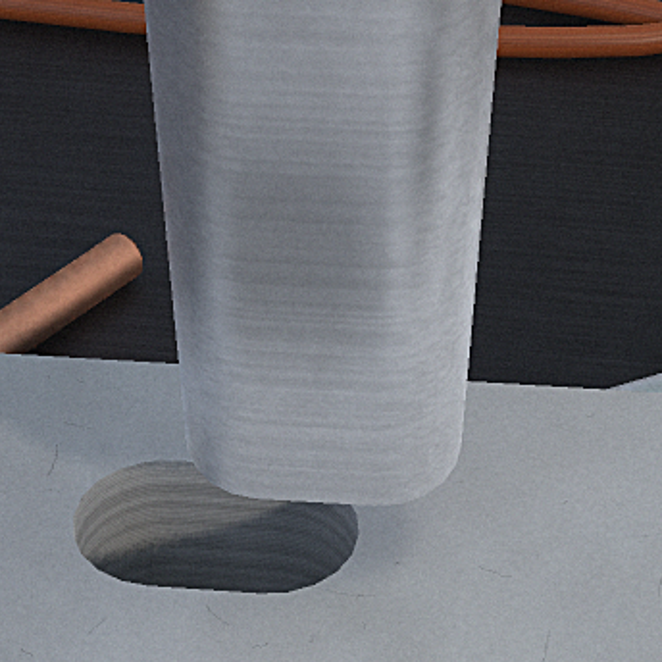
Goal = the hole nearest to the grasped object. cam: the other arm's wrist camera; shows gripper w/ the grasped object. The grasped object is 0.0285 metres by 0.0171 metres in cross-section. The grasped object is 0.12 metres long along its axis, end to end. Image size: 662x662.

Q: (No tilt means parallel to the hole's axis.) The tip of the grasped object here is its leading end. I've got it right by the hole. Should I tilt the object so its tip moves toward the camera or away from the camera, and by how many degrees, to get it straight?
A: Tip toward the camera, 11°
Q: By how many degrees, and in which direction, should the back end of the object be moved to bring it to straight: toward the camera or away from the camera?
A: 11°, away from the camera
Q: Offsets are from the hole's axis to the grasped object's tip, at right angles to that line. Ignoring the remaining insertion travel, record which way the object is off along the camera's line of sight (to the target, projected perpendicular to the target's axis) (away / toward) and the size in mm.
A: Toward, 2.4 mm
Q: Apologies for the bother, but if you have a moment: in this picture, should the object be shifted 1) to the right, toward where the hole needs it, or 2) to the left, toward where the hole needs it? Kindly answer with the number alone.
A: 2
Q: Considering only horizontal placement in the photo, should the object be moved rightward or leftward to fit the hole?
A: It should be moved leftward.
